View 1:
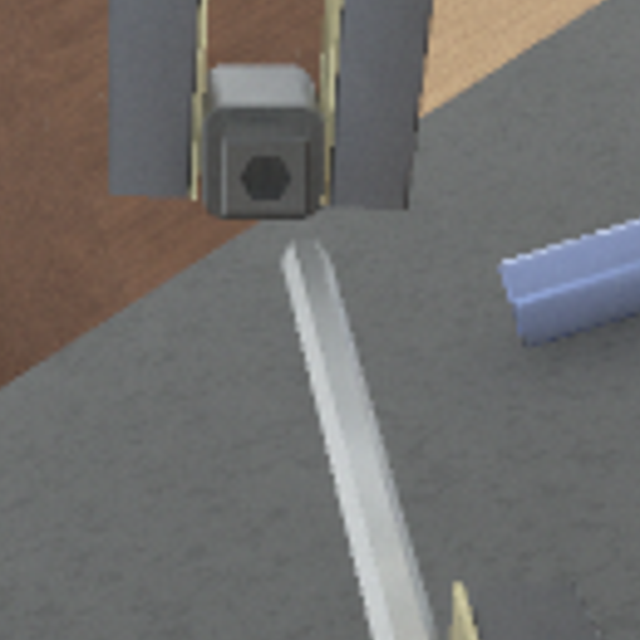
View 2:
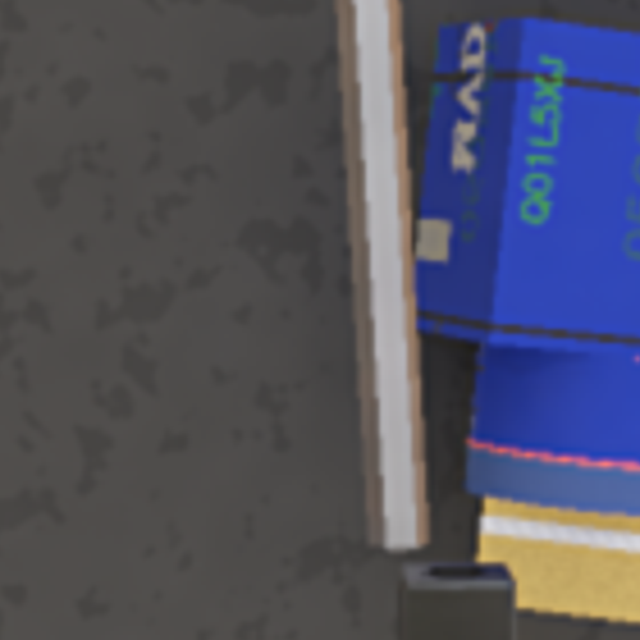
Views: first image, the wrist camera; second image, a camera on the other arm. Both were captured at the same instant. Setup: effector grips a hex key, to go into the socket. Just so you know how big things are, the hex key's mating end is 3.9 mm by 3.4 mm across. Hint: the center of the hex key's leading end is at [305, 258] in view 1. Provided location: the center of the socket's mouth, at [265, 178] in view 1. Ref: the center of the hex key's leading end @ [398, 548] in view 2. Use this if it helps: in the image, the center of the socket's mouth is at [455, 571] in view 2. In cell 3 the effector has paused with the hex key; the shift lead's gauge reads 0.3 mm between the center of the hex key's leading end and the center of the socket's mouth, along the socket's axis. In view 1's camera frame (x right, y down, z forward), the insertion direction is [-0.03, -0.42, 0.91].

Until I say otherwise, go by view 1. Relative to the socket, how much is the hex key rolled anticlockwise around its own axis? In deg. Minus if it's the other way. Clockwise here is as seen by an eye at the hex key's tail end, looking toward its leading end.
5
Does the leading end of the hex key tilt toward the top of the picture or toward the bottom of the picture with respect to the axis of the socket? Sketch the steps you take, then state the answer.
Leading end at [305, 258]
50 mm back along its center line: [371, 510]
If it were straight, that would be at [342, 443]
The difference has a component of 69.0 px toward the bottom of the picture
At about 14.23 px/mm, that's 69.0 / 14.23 = 4.8 mm
Its tail end leans asin(4.8 / 50) = 6° that way, so its leading end points toward the top of the picture
Answer: Up
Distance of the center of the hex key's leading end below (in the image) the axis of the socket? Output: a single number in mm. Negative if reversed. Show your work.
Leading end at [305, 258], socket at [265, 178]
Gap along the axis ≈ 0.3 mm
Pushed straight in, it lands at [305, 257]
Its miss has a component of 79.3 px toward the bottom of the picture
Scale that way ≈ 11.98 px/mm
Offset = 79.3 / 11.98 = 6.6 mm
Answer: 6.6
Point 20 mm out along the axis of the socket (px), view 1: [275, 236]
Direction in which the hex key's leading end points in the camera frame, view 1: [-0.07, -0.50, 0.86]
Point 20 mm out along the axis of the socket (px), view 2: [453, 243]
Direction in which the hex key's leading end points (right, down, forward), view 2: [0.05, 0.98, 0.20]
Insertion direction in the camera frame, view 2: [0.01, 0.96, 0.29]
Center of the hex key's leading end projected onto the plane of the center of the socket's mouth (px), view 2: [398, 553]
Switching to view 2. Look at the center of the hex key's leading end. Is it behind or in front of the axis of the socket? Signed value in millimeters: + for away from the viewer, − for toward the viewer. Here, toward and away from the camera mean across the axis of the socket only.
6.5
